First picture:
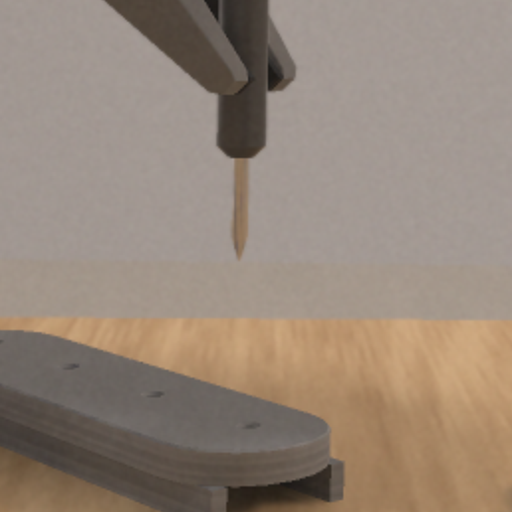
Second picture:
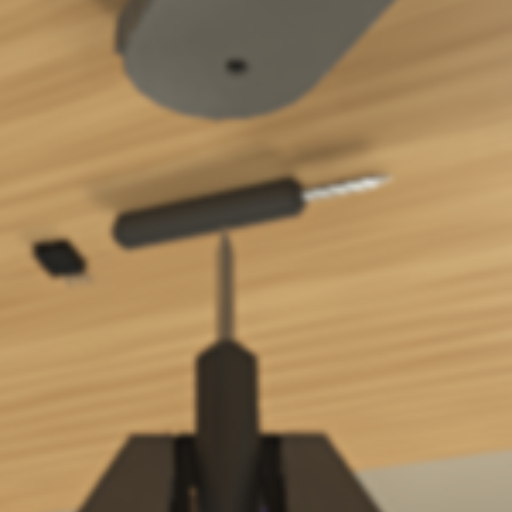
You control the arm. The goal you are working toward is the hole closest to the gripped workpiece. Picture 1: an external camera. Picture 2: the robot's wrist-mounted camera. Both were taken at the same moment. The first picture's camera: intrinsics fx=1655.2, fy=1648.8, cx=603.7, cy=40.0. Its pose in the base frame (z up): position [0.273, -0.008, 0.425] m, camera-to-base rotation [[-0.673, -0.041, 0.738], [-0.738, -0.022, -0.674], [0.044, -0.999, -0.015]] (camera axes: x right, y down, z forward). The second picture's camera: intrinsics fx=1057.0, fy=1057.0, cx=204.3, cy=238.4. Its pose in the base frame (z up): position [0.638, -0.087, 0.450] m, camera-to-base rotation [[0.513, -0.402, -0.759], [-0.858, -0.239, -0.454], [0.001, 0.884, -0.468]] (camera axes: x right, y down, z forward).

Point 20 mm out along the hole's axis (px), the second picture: (238, 178)
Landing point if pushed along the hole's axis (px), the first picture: (232, 426)
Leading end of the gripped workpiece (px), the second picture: (224, 227)
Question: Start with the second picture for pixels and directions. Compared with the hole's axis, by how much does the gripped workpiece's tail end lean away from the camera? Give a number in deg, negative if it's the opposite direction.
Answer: -1
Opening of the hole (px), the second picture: (236, 67)
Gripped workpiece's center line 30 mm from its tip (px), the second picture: (227, 432)
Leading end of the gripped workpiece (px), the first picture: (239, 260)
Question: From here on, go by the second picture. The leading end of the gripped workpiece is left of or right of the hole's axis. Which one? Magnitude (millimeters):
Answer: Left, 2.1 mm
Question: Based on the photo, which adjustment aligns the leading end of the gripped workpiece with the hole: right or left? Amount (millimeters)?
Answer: Right, 2.1 mm
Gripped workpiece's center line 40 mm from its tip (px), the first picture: (243, 32)
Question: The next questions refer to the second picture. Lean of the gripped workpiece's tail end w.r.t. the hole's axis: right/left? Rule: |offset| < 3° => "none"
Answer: none
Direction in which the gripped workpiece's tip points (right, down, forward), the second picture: [0.00, -0.87, 0.49]
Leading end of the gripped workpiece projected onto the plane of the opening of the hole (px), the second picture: (222, 59)
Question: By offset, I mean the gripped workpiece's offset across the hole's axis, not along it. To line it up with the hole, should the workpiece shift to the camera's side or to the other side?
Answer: the other side
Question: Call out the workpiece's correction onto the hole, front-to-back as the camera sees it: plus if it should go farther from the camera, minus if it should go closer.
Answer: +2.1 mm
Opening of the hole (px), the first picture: (248, 425)
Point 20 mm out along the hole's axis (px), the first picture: (253, 312)
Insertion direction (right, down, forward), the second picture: [0.00, -0.88, 0.47]
